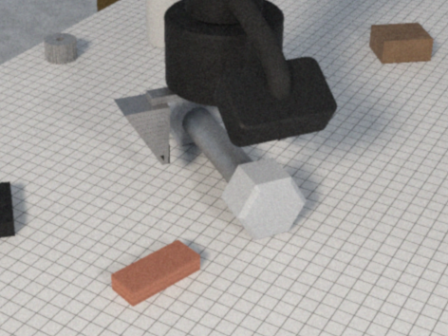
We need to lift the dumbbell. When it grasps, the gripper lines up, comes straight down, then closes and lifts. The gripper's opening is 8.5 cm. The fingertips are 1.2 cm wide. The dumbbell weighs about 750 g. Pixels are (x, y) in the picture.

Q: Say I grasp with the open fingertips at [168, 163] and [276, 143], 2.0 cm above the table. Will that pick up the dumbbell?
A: Yes.
